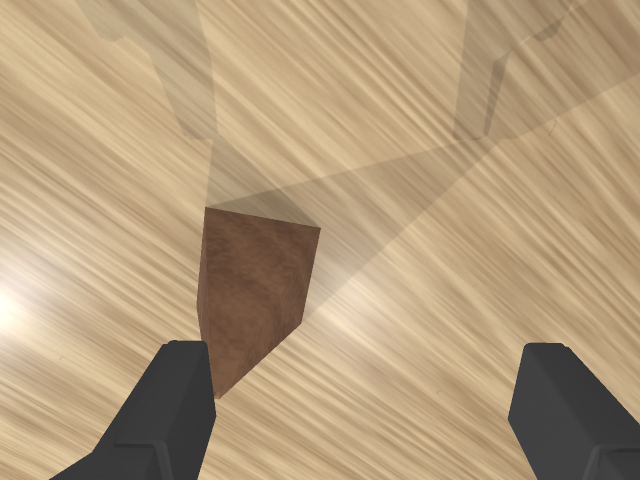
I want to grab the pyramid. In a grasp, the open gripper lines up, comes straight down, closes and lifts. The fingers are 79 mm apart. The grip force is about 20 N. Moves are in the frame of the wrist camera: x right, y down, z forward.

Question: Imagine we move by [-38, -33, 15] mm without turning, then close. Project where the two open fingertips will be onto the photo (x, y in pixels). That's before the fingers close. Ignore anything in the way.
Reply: [95, 254] and [361, 255]

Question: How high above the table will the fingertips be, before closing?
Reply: 56 mm

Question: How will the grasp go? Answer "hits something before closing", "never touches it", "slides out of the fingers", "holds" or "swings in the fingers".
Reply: never touches it
